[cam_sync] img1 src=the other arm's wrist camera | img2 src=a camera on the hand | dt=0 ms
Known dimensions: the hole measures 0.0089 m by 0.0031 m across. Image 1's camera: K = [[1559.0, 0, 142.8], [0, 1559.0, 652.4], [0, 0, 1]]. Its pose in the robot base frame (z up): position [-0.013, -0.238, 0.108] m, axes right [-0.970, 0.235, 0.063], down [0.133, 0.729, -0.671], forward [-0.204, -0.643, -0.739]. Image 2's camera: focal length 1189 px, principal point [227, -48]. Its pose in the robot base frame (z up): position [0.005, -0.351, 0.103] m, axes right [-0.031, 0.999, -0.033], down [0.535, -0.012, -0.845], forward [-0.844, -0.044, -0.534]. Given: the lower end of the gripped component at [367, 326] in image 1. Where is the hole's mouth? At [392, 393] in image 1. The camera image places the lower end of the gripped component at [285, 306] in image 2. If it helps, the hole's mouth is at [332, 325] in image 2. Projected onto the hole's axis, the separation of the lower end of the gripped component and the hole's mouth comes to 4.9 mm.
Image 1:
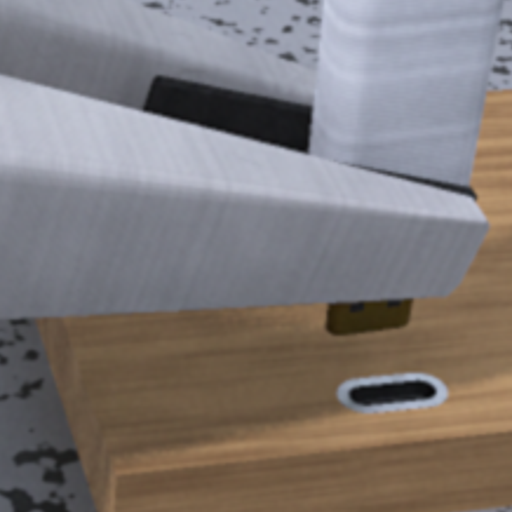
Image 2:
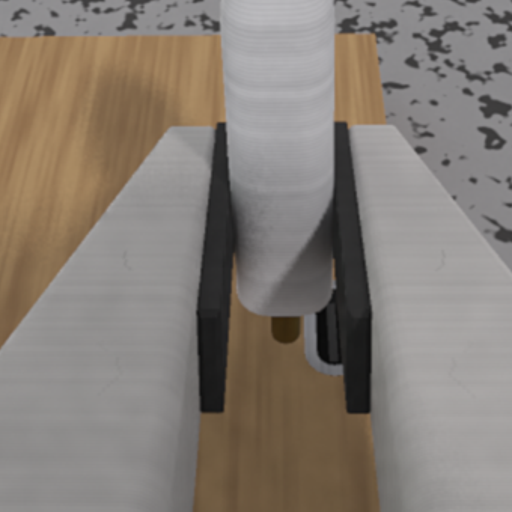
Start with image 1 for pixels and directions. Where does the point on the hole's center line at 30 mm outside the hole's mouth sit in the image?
[459, 101]
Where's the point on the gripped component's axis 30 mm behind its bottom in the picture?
[411, 19]
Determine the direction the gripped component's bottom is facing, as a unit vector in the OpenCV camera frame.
[-0.01, 0.67, 0.74]
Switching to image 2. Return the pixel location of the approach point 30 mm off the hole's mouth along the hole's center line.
[337, 66]
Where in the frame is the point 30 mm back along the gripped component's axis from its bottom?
[278, 43]
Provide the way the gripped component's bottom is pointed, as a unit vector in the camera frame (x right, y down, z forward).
[0.05, 0.82, 0.58]
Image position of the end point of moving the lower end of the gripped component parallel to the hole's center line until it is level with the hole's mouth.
[285, 343]
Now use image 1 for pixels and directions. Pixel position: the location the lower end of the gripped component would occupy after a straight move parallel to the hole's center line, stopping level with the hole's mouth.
[358, 367]
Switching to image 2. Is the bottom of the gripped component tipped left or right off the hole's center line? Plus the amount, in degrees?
0°
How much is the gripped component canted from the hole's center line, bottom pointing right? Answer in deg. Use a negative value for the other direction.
0
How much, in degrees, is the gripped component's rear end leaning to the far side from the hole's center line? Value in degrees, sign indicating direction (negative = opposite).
-3
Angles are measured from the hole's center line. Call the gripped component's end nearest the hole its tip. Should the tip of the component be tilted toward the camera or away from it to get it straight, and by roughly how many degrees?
Toward the camera, 3°
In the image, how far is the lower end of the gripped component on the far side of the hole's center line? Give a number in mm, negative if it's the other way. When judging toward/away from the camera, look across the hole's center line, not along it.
-2.1
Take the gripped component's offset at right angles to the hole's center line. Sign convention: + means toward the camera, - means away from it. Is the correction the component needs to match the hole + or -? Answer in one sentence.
The correction is -.
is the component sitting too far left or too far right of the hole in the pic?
too far left
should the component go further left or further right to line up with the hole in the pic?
further right
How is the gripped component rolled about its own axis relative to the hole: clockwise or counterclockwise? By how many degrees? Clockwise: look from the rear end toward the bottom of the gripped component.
0°
